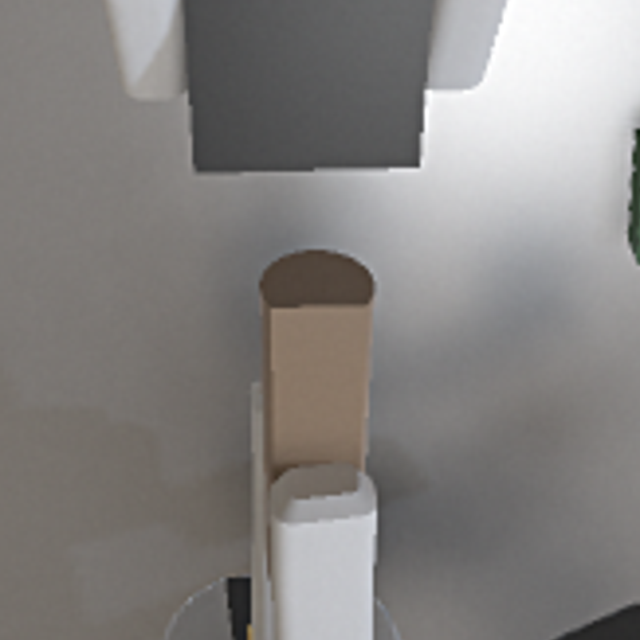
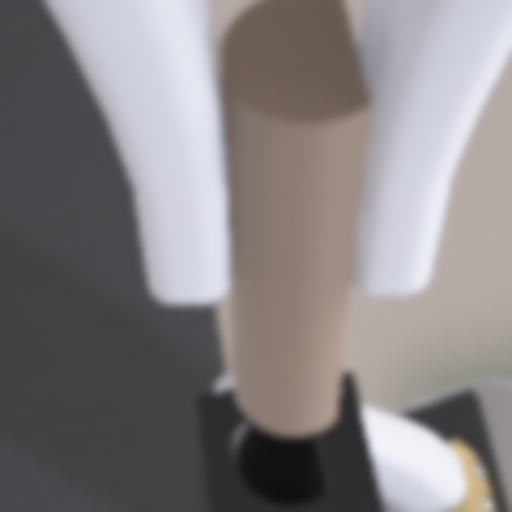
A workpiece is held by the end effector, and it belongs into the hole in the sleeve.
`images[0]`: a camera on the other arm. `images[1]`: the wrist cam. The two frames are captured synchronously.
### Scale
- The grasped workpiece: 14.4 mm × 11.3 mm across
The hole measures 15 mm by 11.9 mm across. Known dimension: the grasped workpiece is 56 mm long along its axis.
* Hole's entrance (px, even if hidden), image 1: (301, 112)
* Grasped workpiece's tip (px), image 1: (317, 285)
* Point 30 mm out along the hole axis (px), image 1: (300, 314)
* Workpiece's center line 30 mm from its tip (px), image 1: (314, 449)
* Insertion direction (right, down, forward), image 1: [-0.03, -0.81, -0.59]
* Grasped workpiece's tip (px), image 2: (293, 382)
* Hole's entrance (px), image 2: (288, 454)
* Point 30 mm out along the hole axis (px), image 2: (293, 349)
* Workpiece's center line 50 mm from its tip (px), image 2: (305, 107)
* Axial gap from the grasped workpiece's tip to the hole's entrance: 25.5 mm
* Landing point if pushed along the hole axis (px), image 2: (289, 467)
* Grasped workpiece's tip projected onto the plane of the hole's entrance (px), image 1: (319, 110)
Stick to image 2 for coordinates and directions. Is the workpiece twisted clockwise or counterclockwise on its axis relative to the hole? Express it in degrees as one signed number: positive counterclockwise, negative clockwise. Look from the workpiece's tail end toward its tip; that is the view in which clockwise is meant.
0
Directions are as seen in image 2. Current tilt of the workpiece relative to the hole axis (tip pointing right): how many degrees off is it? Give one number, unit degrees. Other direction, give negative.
0
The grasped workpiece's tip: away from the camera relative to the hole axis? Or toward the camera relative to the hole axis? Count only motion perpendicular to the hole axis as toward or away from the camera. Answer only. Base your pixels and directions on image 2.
Toward
